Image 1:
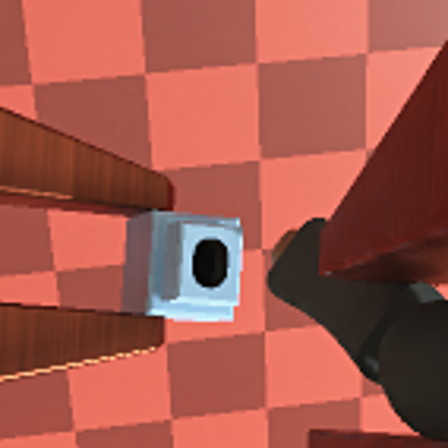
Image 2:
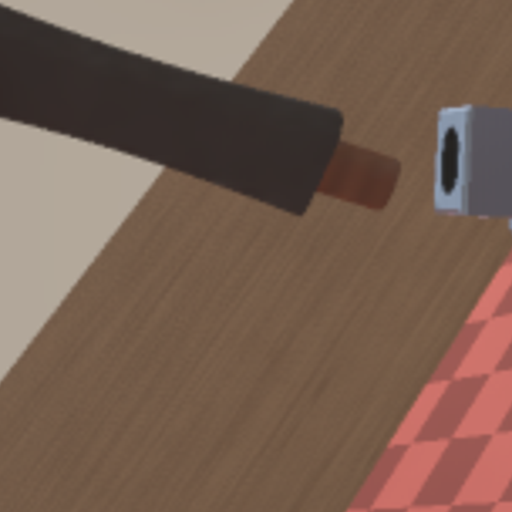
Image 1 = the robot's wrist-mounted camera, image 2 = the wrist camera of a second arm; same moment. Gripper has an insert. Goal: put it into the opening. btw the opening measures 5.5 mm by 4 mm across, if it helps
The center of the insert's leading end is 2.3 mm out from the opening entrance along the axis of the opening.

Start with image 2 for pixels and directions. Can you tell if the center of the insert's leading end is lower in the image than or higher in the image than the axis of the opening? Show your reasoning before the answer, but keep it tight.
Tip at (388, 185), opening at (449, 160)
Gap along the axis ≈ 2.3 mm
Pushed straight in, it lands at (415, 186)
Its miss has a component of 28.4 px down in the image
Scale that way ≈ 12.16 px/mm
Offset = 28.4 / 12.16 = 2.3 mm
Final answer: Lower
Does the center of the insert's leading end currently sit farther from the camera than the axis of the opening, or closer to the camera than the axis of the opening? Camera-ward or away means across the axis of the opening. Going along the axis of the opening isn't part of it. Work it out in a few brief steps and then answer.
Image 2: tip at (388, 185), opening at (449, 160)
Image 1: tip at (289, 249), opening at (210, 262)
Let g be the gap along the axis, d the offset away from image 2's camera, and s the offset downward in image 2
s ≈ 2.3 mm
In image 2 it looks 5.0 mm out along the axis: 0.94 g + 0.35 d = 5.0
In image 1 it looks 8.7 mm out along the axis: 0.24 g + 0.93 d + 0.26 s = 8.7
Solving: g = 2.3 mm, d = 8.1 mm
Final answer: Farther
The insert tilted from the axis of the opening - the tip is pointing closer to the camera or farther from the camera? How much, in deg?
Farther, 1°
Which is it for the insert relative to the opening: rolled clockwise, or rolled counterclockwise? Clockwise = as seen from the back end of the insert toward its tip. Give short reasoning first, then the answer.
Across its tip, its midline runs from (377, 208) to (400, 161)
Matched to the opening, that would run from (381, 212) to (396, 157)
So it's rolled about 30° clockwise
Final answer: Clockwise
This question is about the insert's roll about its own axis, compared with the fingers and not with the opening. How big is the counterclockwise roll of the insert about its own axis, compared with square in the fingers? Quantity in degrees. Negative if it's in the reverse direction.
-30
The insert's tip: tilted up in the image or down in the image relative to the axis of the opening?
Down
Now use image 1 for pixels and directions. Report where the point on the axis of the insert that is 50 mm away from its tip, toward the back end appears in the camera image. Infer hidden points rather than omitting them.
(436, 360)
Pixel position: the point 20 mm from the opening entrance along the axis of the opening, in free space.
(259, 254)
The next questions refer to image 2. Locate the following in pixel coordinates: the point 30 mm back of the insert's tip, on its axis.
(36, 74)
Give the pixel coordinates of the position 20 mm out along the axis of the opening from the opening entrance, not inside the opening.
(202, 143)
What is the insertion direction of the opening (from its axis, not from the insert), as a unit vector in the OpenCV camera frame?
[0.92, 0.05, 0.39]
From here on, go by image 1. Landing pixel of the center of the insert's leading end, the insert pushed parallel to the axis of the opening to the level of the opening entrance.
(283, 250)
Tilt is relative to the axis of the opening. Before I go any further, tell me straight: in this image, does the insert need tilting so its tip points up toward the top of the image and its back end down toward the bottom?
No
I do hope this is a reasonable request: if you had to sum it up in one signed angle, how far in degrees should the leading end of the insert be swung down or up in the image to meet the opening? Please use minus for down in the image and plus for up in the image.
-12°
